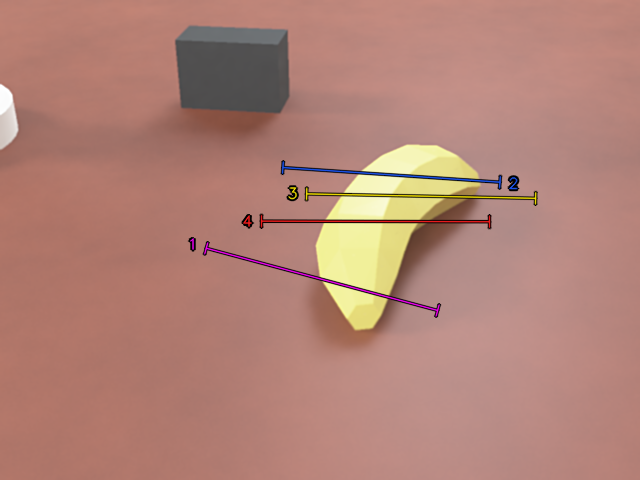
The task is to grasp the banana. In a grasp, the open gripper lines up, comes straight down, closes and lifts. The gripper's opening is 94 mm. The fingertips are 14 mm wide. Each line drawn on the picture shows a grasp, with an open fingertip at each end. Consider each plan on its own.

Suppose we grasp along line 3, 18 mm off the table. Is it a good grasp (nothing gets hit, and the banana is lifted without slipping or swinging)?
No.

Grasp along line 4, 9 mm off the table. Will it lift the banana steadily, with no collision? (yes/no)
yes
